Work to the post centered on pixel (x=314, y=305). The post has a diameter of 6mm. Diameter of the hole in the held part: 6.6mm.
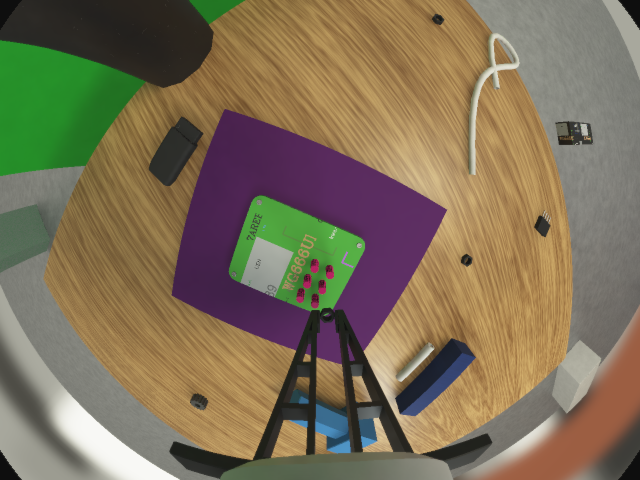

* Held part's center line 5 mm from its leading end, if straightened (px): [327, 316]
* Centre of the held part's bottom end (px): [327, 313]
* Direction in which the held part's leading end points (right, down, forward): [-0.02, -0.32, 0.95]
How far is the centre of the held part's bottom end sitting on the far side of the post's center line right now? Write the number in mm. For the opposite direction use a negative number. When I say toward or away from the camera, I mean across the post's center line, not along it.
0.0
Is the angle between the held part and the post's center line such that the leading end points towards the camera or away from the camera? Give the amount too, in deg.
Unclear from this view: probably between 23° towards and 11° away. I'd look again from closer, or from another side.
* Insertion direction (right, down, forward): [0.00, -0.27, 0.96]
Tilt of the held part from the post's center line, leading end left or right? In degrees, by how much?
Can't tell exactly from this view: probably between 15° left and 18° right. A closer look or another angle would help.
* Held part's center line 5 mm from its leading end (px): [327, 317]
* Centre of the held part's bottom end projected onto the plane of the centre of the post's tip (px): [326, 305]
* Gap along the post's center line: 10.9 mm
